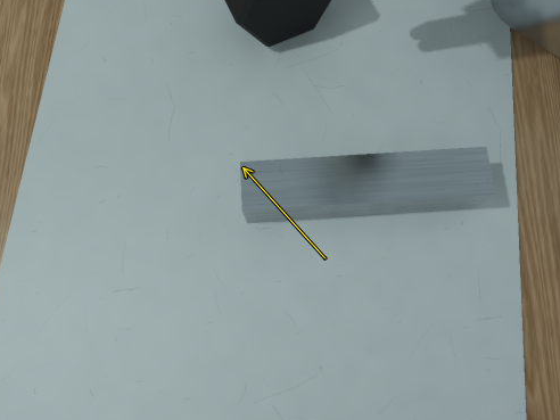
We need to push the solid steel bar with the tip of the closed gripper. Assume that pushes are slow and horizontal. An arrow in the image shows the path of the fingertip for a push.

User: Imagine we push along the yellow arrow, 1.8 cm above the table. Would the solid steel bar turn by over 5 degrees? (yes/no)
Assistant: yes
